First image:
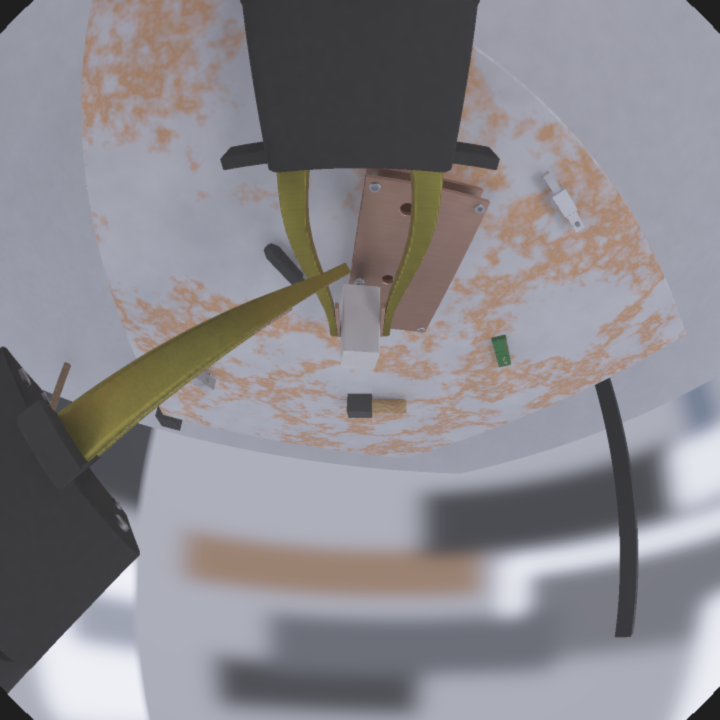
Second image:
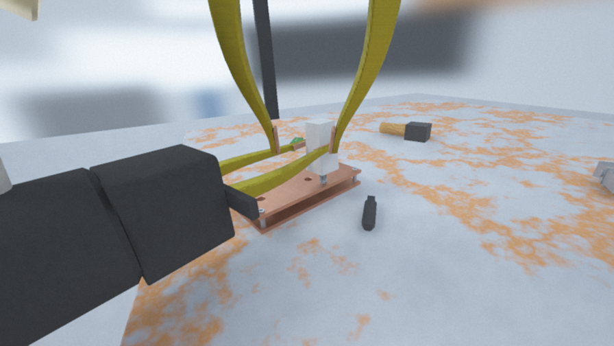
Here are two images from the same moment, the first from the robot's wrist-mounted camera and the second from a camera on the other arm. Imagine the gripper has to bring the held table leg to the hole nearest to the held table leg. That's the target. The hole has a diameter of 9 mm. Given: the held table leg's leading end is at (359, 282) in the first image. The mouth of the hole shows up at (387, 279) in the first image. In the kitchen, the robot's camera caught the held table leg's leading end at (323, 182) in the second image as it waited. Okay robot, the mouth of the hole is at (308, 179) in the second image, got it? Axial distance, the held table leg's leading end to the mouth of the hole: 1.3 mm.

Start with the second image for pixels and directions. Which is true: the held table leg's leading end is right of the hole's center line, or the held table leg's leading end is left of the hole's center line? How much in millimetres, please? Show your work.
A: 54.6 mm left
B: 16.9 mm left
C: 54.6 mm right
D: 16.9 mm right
Tip at (323, 182), hole at (308, 179)
Gap along the axis ≈ 1.3 mm
Pushed straight in, it lands at (323, 183)
Its miss has a component of 14.9 px right
Scale that way ≈ 0.88 px/mm
Offset = 14.9 / 0.88 = 16.9 mm
Final answer: D
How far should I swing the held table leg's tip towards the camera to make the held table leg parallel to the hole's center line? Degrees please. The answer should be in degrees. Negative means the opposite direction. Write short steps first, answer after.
If it were straight, the held table leg would be seen about 64° from end-on
It's seen about 65° from end-on
Its tail end leans 65 - 64 = 1° away from the camera, so its tip points towards the camera
Final answer: -1
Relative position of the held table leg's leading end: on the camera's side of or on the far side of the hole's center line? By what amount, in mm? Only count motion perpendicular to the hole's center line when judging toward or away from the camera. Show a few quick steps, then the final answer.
The second image: tip at (323, 182), hole at (308, 179)
The first image: tip at (359, 282), hole at (387, 279)
Let g be the gap along the axis, d the offset away from the second image's camera, and s the offset to the right in the second image
s ≈ 17.0 mm
In the second image it looks -4.5 mm out along the axis: 0.9 g + 0.43 d - 0.01 s = -4.5
In the first image it looks -21.2 mm across the axis (right is positive): 0.59 d - 0.8 s = -21.2
Solving: g = 1.3 mm, d = -12.9 mm
Final answer: 12.9 mm to the camera's side
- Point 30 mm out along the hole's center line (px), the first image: (388, 310)
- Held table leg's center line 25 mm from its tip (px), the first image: (359, 307)
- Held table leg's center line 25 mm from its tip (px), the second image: (322, 161)
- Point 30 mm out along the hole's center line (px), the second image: (306, 154)
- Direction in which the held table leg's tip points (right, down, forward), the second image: [0.08, 0.92, 0.39]
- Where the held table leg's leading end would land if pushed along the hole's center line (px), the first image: (359, 280)
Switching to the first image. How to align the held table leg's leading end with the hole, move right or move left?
Right
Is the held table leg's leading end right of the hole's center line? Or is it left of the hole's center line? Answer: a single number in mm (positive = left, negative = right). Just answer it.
+21.1
